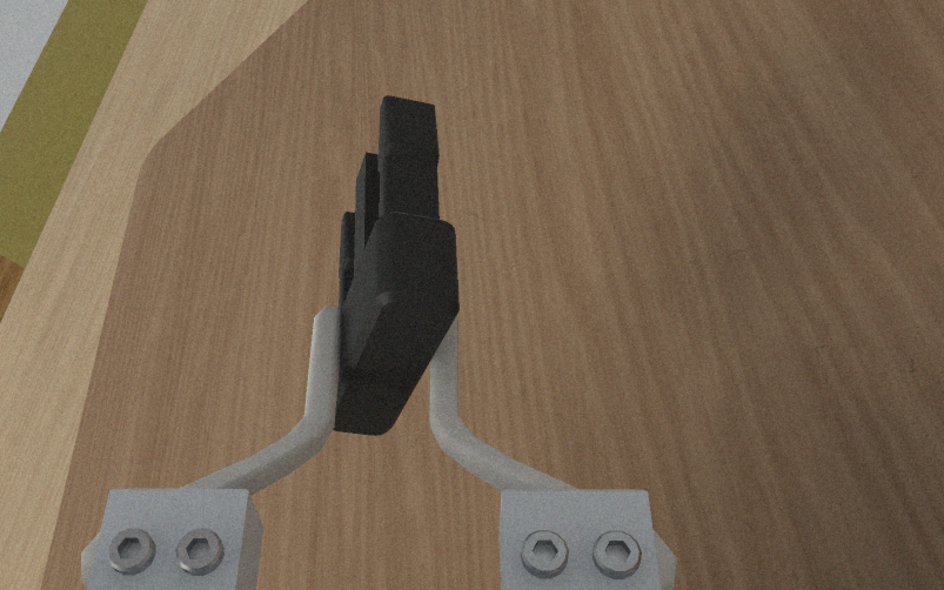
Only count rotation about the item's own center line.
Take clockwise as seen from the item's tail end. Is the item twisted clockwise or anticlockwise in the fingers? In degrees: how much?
18° clockwise
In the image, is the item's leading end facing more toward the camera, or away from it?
Away
